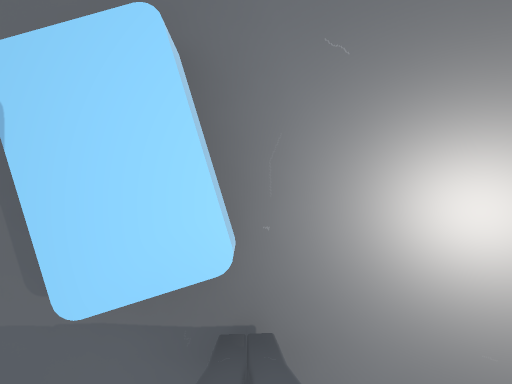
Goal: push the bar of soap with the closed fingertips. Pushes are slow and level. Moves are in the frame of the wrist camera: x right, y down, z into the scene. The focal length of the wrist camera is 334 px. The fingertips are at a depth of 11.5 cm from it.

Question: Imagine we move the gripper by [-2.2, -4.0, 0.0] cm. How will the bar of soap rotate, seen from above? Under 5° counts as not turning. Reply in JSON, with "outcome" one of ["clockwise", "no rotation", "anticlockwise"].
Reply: {"outcome": "no rotation"}

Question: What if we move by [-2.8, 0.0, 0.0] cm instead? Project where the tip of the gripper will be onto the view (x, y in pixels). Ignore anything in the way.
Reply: [165, 365]
